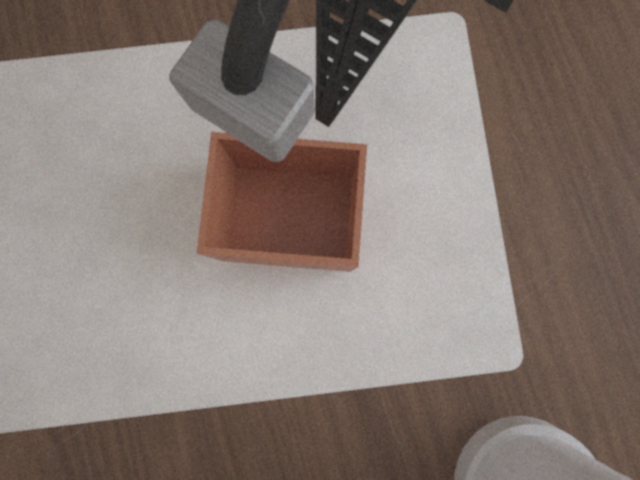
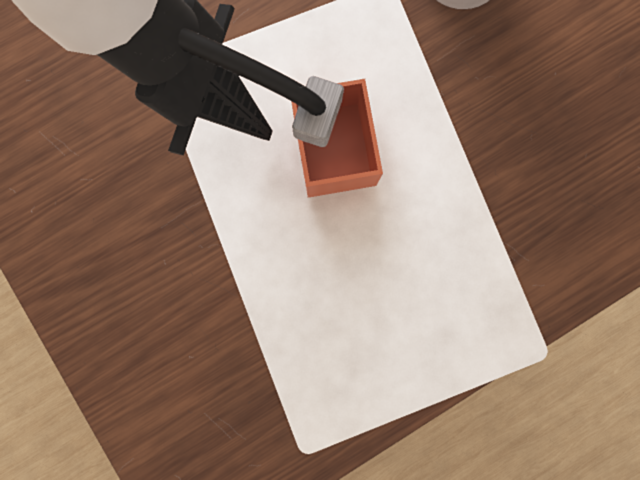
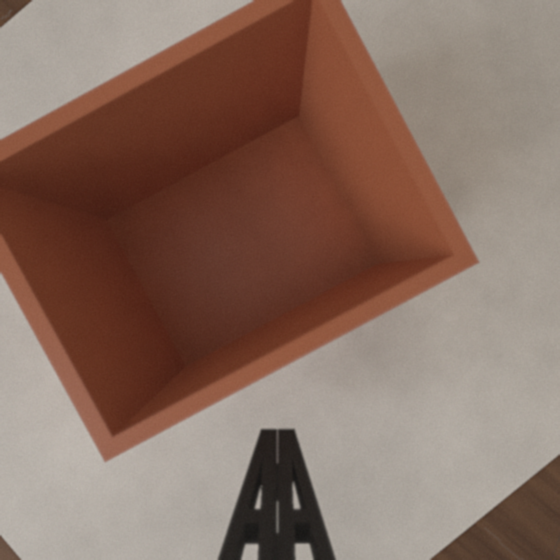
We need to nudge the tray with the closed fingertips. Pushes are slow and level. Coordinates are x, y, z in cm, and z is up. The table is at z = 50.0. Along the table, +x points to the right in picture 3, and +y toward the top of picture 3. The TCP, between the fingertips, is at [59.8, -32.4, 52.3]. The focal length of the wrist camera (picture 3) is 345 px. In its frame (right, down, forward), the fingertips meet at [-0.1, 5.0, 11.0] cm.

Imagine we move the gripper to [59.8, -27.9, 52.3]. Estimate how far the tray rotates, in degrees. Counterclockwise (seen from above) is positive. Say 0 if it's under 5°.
7
